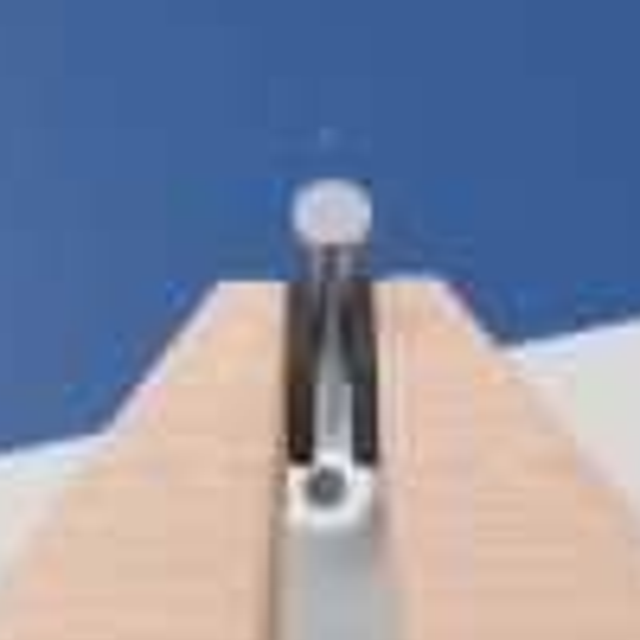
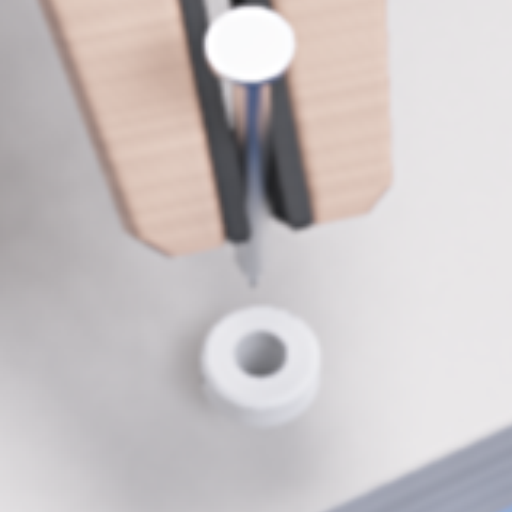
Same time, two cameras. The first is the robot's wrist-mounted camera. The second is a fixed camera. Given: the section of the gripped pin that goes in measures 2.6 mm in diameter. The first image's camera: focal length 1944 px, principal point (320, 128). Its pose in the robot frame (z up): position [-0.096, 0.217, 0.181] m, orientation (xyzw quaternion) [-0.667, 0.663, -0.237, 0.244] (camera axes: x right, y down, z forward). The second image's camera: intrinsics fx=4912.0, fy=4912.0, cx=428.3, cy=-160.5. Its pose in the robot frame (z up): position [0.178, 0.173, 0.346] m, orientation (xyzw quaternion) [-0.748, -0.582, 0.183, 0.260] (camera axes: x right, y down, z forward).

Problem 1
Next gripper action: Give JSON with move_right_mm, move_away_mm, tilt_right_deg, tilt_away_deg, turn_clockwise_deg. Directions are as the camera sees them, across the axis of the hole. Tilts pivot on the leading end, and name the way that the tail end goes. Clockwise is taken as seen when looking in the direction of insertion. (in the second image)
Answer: {"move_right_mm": 0.6, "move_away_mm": -0.1, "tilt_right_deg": 0, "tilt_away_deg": 0, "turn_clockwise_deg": 0}
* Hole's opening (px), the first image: (325, 487)
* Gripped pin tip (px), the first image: (330, 434)
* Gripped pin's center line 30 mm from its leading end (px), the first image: (332, 225)
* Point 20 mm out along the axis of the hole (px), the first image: (323, 366)
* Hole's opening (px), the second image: (260, 354)
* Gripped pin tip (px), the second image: (253, 285)
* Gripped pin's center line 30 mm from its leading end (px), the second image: (250, 56)
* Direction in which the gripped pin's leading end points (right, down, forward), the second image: [-0.02, 0.60, 0.80]
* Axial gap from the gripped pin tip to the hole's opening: 10 mm
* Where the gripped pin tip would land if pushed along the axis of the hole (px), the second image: (252, 352)
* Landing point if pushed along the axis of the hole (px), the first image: (331, 490)

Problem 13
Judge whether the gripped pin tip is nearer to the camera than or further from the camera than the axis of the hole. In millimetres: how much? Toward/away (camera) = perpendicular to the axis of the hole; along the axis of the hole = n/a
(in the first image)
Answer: 0 mm
